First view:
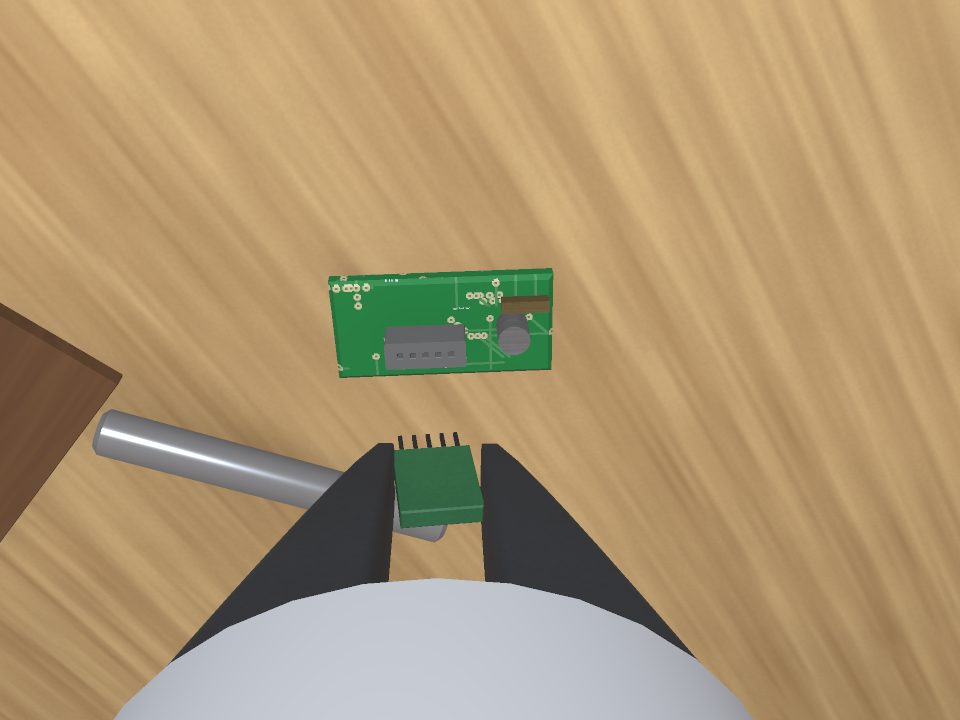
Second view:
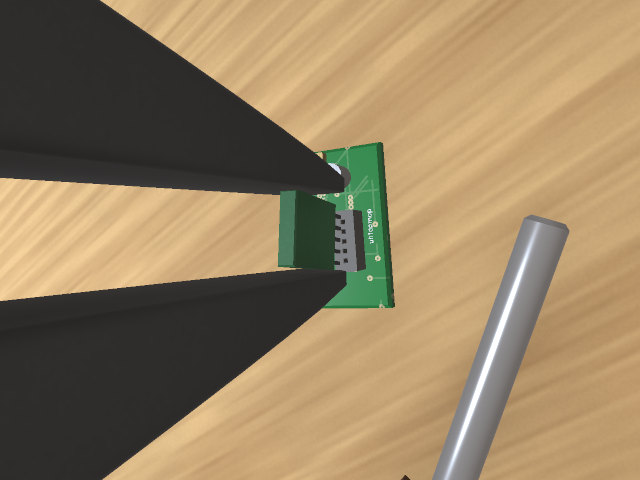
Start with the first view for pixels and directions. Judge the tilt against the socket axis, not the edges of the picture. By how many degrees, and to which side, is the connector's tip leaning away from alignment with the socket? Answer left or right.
6.7 degrees, left

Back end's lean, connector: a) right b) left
a

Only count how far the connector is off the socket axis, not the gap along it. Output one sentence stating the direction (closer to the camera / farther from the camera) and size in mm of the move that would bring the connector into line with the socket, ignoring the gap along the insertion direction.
Move it 6 mm closer to the camera.

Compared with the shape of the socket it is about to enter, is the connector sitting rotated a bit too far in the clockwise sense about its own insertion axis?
Yes

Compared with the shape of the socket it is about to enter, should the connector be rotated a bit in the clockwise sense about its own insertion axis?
No

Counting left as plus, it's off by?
-1 mm
